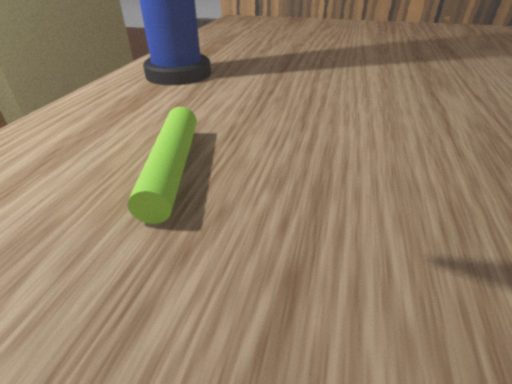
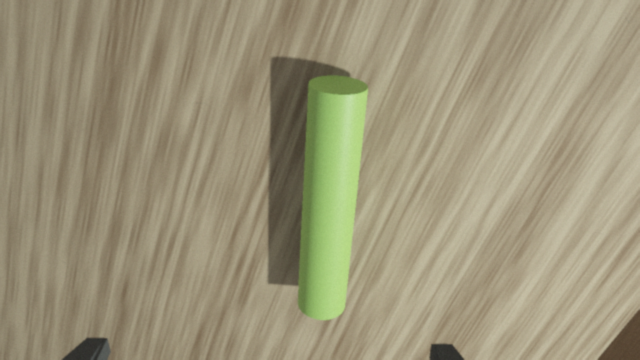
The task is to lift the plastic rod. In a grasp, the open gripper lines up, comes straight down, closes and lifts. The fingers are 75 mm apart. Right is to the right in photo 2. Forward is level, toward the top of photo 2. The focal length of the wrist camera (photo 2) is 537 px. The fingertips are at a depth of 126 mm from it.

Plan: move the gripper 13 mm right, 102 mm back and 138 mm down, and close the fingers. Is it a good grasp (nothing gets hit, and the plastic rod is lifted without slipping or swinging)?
Yes.

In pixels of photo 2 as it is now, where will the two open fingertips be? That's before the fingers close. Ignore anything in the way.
(257, 293) and (393, 295)

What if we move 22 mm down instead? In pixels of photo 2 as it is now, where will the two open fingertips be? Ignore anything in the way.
(138, 284) and (416, 288)

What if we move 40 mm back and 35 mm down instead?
(170, 354) and (400, 358)
